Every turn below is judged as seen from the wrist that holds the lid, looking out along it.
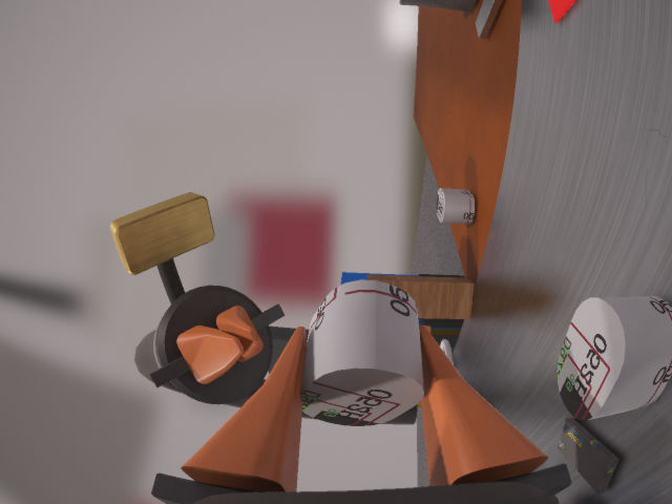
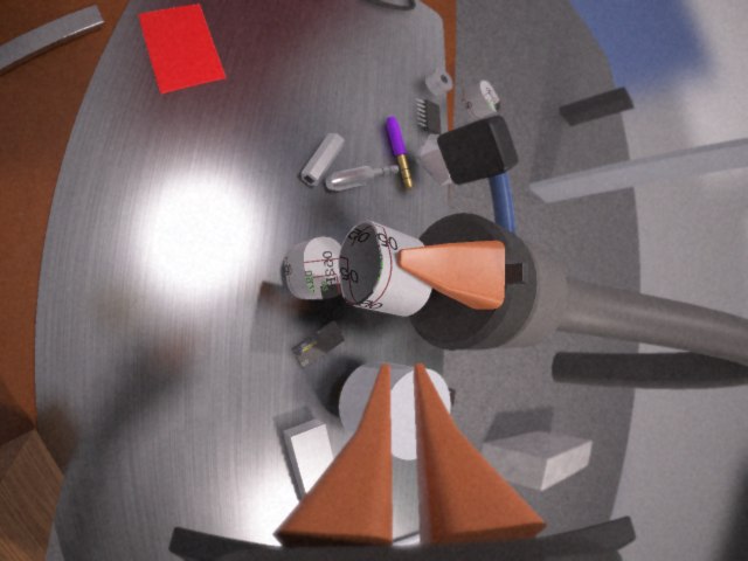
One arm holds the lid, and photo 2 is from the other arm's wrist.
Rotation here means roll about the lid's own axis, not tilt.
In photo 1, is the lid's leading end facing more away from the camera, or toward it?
Away

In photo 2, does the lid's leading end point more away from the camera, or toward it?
Toward

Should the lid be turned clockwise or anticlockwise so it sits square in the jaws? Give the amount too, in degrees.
Anticlockwise, 26°
